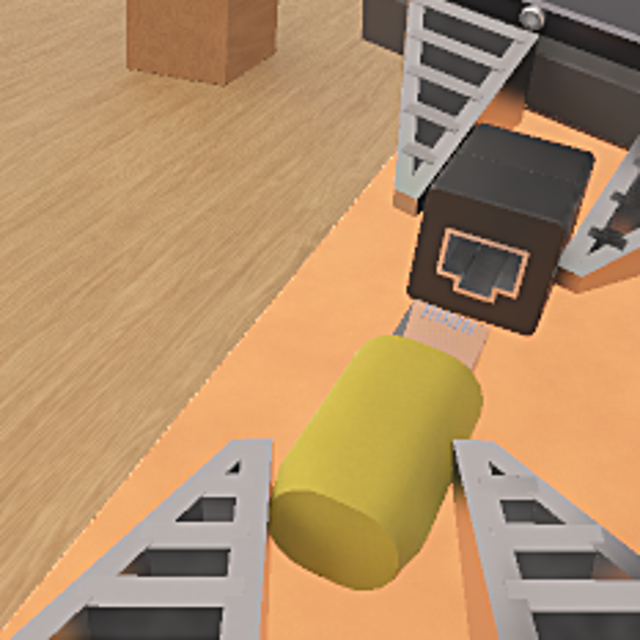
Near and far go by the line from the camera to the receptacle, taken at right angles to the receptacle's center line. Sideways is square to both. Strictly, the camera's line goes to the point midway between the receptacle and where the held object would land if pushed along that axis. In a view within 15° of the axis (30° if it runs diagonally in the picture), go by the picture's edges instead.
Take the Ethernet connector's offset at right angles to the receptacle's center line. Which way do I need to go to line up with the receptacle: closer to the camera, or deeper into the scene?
Closer to the camera.
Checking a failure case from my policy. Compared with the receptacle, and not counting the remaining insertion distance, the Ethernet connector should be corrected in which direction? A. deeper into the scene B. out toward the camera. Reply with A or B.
B
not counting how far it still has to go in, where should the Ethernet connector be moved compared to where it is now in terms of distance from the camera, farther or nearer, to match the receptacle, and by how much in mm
nearer, 2 mm
